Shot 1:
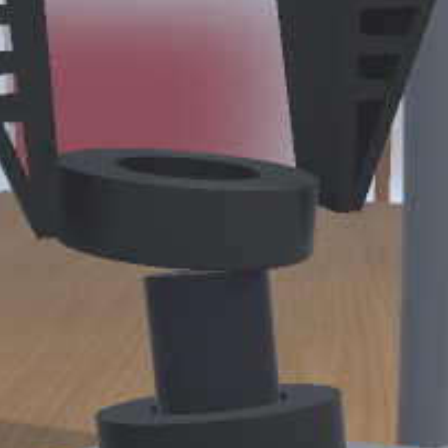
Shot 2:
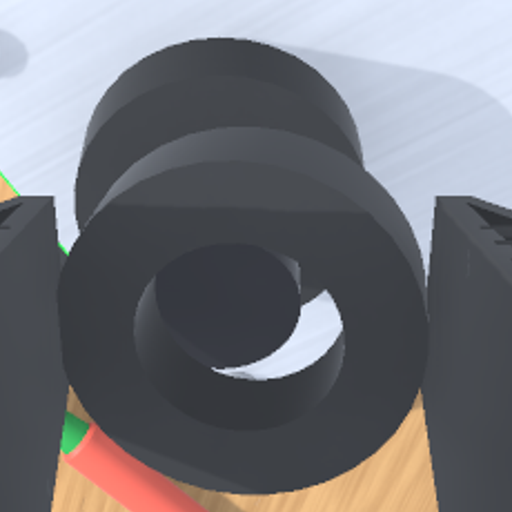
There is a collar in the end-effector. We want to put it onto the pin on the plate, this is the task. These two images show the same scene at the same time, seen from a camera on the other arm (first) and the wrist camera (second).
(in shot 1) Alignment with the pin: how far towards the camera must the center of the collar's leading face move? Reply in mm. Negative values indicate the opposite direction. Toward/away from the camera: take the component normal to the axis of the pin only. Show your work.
Shot 1: leading end at (184, 243), pin at (205, 270)
Shot 2: leading end at (251, 294), pin at (218, 306)
Let g be the gap along the axis, d the offset away from shot 1's camera, and s the offset to the right in shot 1
s ≈ -1.9 mm
In shot 1 it looks 2.9 mm out along the axis: 1.0 g + 0.04 d = 2.9
In shot 2 it looks -1.0 mm out along the axis: 0.61 g + 0.78 d - 0.11 s = -1.0
Solving: g = 3.1 mm, d = -3.9 mm
Answer: -3.9

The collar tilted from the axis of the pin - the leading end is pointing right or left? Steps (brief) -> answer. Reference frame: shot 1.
Leading end at (184, 243)
10 mm back along its center line: (189, 141)
If it were straight, that would be at (173, 140)
The difference has a component of 16.0 px right
At about 10.23 px/mm, that's 16.0 / 10.23 = 1.6 mm
Its back end leans asin(1.6 / 10) = 9° that way, so its leading end points left
Answer: left

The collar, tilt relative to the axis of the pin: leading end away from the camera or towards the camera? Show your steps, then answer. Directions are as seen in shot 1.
If it were straight, the collar would be seen about 89° from end-on
It's seen about 79° from end-on
Its back end leans 89 - 79 = 10° towards the camera, so its leading end points away from the camera
Answer: away

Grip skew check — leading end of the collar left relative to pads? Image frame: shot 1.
yes
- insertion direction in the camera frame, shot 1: [0.08, 0.98, 0.18]
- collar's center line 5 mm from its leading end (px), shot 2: (242, 325)
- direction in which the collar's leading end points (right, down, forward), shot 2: [0.12, -0.48, 0.87]
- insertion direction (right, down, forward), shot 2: [0.00, -0.65, 0.76]
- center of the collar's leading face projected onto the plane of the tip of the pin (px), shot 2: (250, 270)
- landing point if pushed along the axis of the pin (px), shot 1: (187, 274)

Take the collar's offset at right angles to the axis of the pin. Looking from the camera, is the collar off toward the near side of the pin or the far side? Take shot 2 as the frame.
Near side

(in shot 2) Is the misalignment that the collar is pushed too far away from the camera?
No
